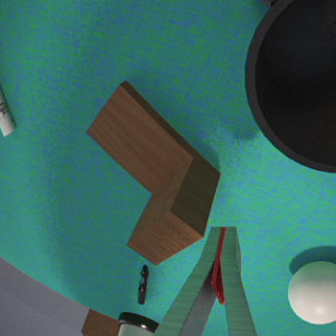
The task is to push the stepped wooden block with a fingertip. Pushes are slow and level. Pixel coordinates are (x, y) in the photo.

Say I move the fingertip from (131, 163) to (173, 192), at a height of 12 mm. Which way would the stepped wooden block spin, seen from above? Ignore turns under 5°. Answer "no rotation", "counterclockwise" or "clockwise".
counterclockwise
